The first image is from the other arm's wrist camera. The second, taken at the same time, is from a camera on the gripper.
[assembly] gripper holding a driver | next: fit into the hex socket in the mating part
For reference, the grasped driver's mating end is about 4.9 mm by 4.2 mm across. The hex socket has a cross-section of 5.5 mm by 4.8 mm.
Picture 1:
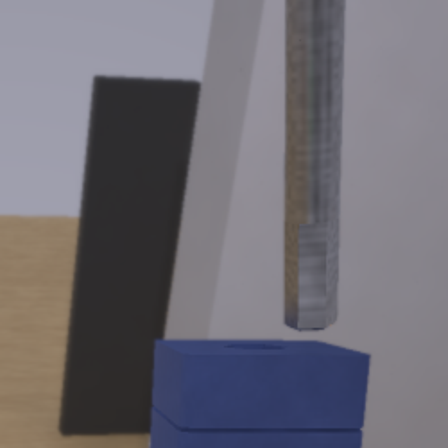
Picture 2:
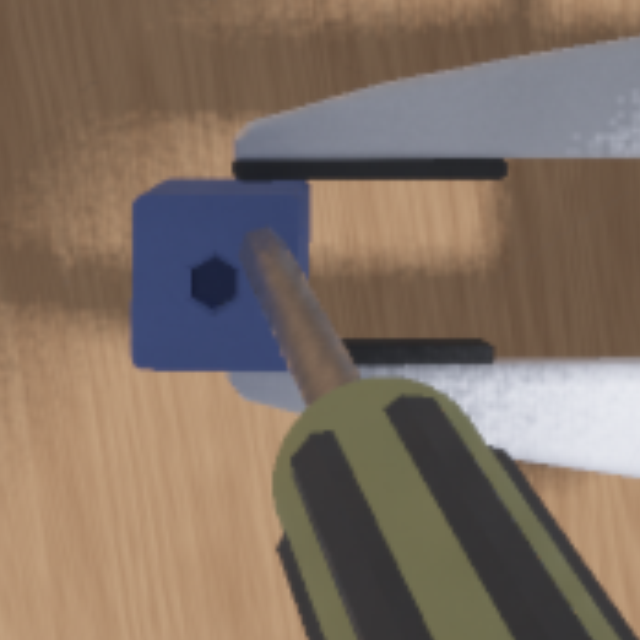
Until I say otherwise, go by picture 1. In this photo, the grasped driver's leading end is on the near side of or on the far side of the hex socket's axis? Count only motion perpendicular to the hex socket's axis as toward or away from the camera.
near side
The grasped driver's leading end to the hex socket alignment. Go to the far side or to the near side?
far side
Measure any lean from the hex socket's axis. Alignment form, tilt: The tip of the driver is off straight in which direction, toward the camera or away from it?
The tip is off straight by 12.7° away from the camera.
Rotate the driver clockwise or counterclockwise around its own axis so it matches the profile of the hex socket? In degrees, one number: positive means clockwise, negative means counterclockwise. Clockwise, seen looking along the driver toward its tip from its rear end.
-14.6
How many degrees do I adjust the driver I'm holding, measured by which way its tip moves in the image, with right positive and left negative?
-4.0°
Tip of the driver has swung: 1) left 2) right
2
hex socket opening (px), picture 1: (255, 346)
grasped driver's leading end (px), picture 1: (310, 325)
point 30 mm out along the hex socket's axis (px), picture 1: (278, 21)
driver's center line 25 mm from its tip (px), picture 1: (314, 38)
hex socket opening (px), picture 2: (213, 284)
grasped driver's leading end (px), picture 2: (261, 249)
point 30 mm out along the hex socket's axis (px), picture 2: (182, 323)
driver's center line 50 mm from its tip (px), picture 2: (335, 395)
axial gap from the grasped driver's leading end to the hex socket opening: 2.5 mm
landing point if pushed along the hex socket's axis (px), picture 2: (263, 246)
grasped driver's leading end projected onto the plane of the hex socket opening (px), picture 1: (308, 351)
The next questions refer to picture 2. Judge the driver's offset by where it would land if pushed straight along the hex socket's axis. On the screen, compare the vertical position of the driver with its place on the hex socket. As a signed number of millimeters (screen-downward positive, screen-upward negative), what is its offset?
-3.9 mm
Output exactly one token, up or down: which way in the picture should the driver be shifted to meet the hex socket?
down
